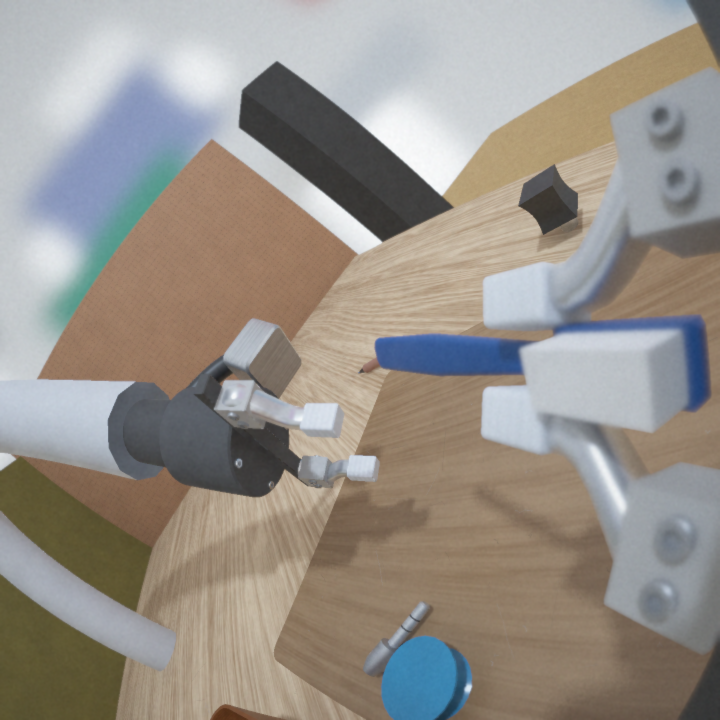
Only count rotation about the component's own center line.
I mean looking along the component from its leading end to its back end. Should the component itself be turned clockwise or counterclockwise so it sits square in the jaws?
counterclockwise
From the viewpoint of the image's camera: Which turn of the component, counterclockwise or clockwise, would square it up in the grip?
clockwise
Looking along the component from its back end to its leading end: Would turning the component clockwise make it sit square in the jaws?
yes
